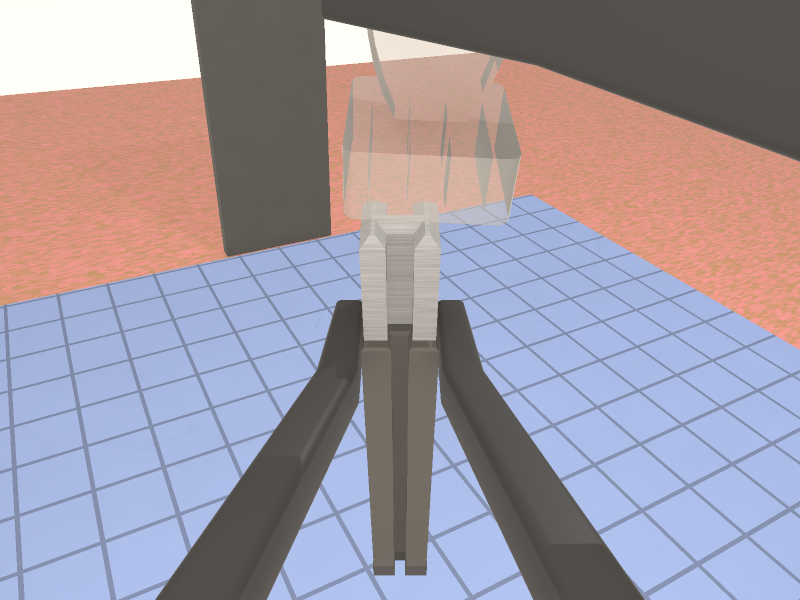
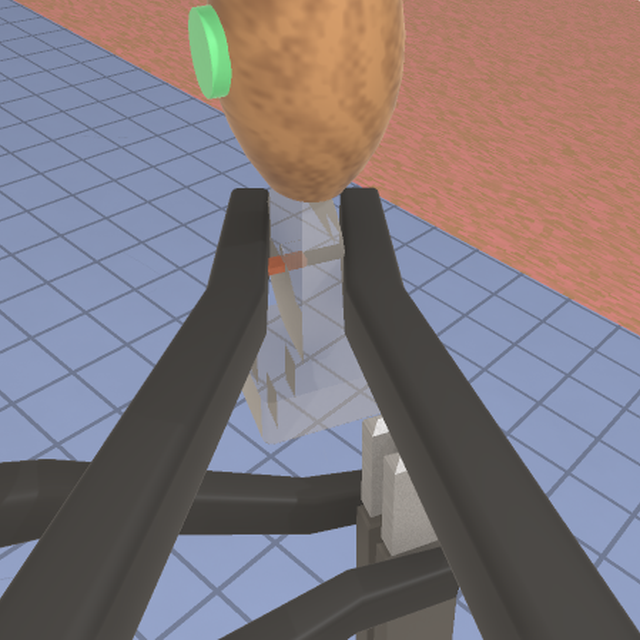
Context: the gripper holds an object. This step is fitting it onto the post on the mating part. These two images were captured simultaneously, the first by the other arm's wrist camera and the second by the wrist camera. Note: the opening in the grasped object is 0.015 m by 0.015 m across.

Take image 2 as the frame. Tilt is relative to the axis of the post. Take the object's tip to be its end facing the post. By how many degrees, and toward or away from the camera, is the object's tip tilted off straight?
3 degrees, away from the camera.
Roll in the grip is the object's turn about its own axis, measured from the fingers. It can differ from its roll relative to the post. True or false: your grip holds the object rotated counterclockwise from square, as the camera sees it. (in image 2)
True
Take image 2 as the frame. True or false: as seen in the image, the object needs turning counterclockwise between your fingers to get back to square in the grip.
False
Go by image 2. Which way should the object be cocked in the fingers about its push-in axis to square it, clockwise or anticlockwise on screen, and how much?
clockwise, 20°
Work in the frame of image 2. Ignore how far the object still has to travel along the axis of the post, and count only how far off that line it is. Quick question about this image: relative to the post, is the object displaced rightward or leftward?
It's displaced leftward.
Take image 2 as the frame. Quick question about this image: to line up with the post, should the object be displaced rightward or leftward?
It should be displaced rightward.
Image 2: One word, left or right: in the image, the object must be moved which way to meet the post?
right
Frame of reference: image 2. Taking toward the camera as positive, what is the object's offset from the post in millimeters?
12.4 mm
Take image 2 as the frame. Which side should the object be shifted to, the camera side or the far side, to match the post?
The far side, 12.4 mm.
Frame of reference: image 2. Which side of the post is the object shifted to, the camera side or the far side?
The camera side, 12.4 mm.
